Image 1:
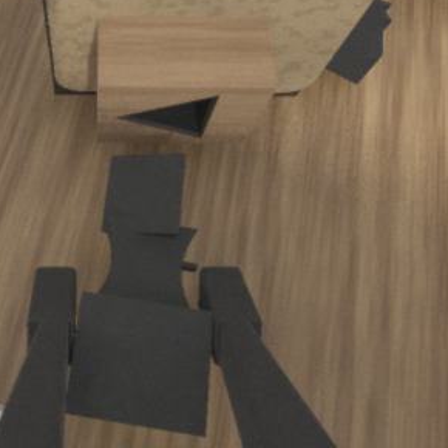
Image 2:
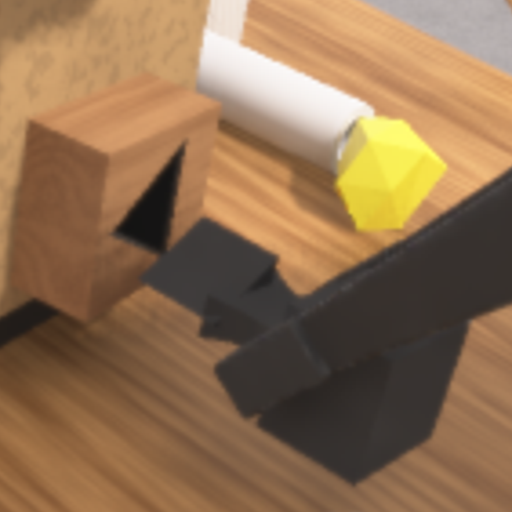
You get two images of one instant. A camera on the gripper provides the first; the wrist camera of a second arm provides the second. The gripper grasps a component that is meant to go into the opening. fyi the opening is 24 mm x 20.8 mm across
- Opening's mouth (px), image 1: (177, 118)
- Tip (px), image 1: (156, 161)
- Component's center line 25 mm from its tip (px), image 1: (145, 265)
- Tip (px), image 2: (174, 265)
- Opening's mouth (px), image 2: (155, 210)
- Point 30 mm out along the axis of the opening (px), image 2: (286, 270)
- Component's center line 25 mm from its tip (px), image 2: (275, 323)
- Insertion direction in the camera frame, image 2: [-0.85, -0.43, 0.29]
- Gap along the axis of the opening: 8.9 mm
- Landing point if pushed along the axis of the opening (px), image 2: (136, 248)
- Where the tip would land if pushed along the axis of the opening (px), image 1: (155, 128)

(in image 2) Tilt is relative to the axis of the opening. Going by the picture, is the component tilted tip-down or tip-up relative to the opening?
tip-up

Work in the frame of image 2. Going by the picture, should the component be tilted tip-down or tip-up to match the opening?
tip-down

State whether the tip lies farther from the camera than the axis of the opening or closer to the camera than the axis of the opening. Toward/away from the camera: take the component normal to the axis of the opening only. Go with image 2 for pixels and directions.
Closer

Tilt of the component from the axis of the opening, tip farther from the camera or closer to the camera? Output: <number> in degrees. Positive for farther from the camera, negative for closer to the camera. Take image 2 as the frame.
+7

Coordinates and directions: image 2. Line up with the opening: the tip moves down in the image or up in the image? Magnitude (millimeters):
8.0 mm up

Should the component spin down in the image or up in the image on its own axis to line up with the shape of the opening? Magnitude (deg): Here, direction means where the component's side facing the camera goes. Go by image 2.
2 degrees down

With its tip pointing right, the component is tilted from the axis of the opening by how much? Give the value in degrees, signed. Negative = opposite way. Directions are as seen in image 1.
+8

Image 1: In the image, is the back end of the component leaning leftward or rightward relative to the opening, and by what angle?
Leftward, 8°
